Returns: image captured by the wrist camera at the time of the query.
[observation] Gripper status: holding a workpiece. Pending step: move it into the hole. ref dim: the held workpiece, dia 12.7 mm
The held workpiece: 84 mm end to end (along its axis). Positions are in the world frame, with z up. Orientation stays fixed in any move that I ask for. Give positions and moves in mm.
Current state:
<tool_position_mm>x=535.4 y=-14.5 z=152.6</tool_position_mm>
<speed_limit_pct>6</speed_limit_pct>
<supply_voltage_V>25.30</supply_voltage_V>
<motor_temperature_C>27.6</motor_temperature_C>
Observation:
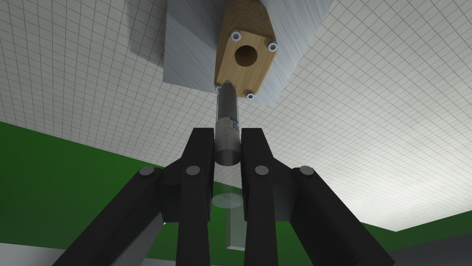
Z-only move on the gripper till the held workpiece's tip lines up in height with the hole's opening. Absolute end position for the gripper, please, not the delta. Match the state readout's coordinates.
x=535.4 y=-14.5 z=135.8
